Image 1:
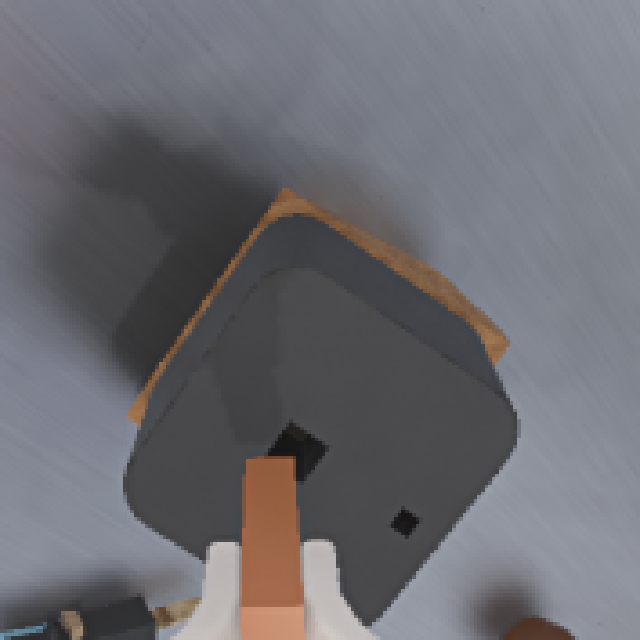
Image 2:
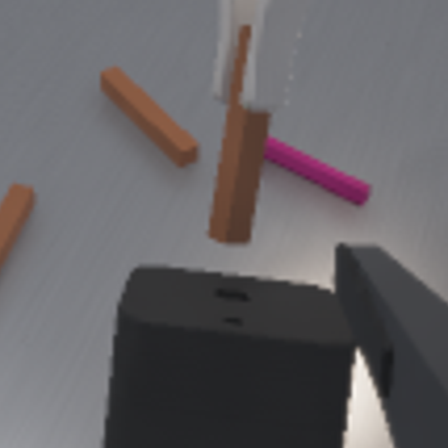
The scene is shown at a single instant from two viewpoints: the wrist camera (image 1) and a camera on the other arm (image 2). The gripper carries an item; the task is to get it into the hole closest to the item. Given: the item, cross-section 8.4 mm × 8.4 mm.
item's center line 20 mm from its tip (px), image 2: (239, 169)
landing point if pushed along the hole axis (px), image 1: (271, 451)
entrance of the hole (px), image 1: (296, 452)
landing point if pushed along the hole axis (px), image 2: (222, 290)
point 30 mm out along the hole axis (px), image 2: (244, 186)
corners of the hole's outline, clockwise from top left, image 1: (290, 421), (330, 447), (302, 483), (262, 458)
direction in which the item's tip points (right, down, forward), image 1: [-0.05, -0.29, 0.96]
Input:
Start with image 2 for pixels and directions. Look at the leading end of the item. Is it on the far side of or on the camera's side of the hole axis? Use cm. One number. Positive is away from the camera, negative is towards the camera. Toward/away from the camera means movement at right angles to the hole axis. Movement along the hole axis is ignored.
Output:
0.38
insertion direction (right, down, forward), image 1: [-0.02, -0.32, 0.95]
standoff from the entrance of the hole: 1.40 cm
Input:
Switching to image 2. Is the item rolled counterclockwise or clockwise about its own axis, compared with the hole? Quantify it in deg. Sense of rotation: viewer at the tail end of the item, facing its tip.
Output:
35 degrees counterclockwise
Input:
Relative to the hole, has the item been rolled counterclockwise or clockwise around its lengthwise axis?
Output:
counterclockwise
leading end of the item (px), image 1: (270, 480)
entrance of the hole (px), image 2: (231, 294)
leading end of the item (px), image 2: (228, 240)
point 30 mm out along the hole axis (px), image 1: (296, 519)
